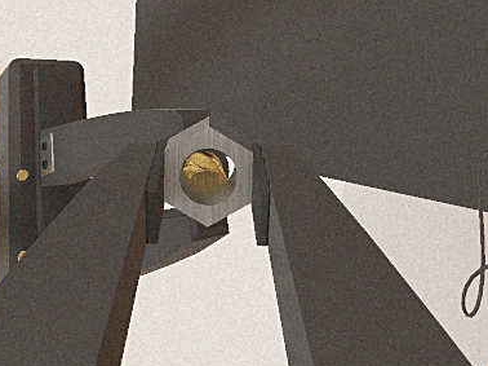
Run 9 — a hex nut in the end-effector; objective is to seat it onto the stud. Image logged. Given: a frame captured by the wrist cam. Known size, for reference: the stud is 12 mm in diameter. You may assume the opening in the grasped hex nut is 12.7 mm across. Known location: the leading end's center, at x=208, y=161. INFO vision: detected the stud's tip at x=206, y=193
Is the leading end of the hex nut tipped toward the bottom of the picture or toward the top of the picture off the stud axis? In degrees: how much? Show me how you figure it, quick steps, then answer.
Leading end at x=208, y=161
10 mm back along its center line: x=208, y=176
If it were straight, that would be at x=210, y=171
The difference has a component of 5.3 px toward the bottom of the picture
At about 4.67 px/mm, that's 5.3 / 4.67 = 1.1 mm
Its rear end leans asin(1.1 / 10) = 6° that way, so its leading end points toward the top of the picture
=> Up, 6°
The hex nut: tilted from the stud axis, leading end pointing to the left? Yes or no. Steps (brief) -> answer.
Leading end at x=208, y=161
10 mm back along its center line: x=208, y=176
If it were straight, that would be at x=210, y=171
The difference has a component of 2.6 px to the left
At about 4.57 px/mm, that's 2.6 / 4.57 = 0.6 mm
Its rear end leans asin(0.6 / 10) = 3° that way, so its leading end points to the right
=> No
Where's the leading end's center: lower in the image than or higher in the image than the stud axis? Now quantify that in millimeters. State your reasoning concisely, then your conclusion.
Leading end at x=208, y=161, stud at x=206, y=193
Gap along the axis ≈ 1.4 mm
Pushed straight on, it lands at x=208, y=160
Its miss has a component of 33.1 px toward the top of the picture
Scale that way ≈ 4.19 px/mm
Offset = 33.1 / 4.19 = 7.9 mm
=> Higher, 7.9 mm
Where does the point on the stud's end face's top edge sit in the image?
x=206, y=169
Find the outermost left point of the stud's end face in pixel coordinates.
x=183, y=193
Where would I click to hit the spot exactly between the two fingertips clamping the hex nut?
x=208, y=164
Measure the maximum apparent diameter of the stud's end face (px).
49 px
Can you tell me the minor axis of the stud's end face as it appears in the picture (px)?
47 px
